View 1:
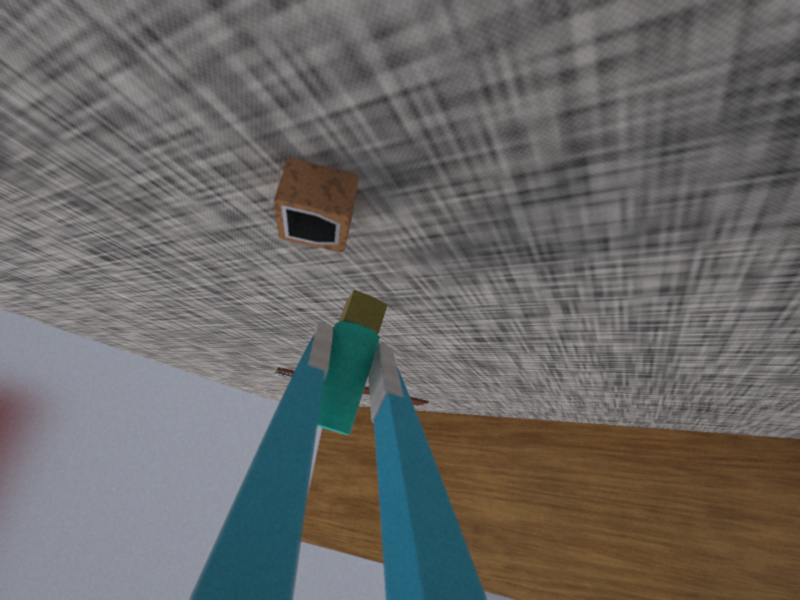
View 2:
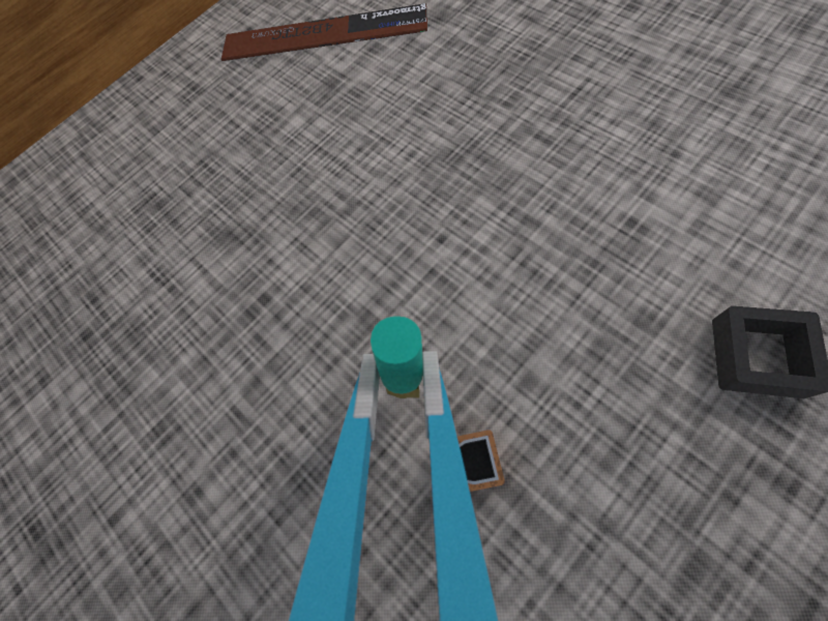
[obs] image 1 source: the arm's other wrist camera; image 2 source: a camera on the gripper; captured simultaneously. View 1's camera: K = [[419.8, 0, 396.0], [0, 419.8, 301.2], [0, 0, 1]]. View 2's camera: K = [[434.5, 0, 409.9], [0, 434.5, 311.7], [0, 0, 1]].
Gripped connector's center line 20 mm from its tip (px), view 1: [350, 351]
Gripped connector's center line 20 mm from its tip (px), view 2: [400, 366]
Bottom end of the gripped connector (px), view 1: [367, 301]
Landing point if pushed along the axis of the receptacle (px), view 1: [369, 292]
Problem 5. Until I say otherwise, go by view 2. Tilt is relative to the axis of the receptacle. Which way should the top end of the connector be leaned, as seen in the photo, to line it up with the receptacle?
Left
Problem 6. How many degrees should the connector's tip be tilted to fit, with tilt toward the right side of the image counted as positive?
6°
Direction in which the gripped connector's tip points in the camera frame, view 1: [0.27, -0.89, 0.35]
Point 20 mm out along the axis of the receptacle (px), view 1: [294, 290]
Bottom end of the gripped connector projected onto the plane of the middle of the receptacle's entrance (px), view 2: [404, 383]
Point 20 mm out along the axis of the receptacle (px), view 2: [472, 457]
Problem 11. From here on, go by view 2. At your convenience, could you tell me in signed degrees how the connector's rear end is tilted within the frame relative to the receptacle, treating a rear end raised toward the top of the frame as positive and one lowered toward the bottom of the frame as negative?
+4°
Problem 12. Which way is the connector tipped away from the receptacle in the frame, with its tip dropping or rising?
dropping
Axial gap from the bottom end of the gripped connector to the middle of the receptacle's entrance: 3.7 mm
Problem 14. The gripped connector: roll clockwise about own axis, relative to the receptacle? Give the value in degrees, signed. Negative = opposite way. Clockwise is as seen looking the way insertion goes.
+8
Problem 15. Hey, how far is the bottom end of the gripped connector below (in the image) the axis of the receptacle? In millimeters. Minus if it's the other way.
-32.1
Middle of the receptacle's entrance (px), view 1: [311, 228]
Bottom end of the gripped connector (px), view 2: [403, 382]
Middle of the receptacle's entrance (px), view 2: [473, 461]
